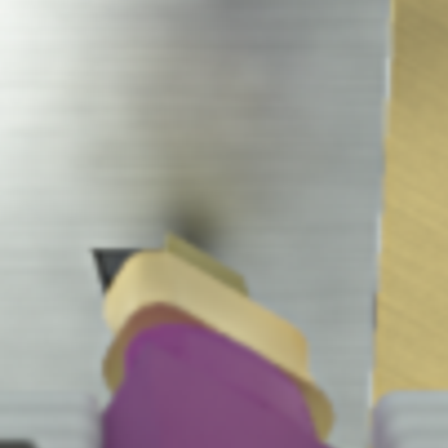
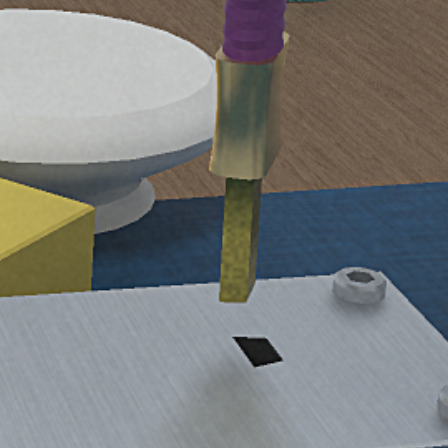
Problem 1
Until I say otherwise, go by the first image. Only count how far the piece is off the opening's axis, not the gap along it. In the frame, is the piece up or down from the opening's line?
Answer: It's up from the line in the frame.
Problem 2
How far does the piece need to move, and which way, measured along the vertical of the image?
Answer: 2 mm toward the bottom
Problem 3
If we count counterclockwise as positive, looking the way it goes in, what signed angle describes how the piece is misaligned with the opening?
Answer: -31°
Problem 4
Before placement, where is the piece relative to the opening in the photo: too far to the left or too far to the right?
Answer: It's too far to the right.
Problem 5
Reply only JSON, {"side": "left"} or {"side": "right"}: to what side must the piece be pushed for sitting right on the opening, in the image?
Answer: {"side": "left"}
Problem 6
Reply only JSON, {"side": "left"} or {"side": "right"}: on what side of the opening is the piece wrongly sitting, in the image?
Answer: {"side": "right"}
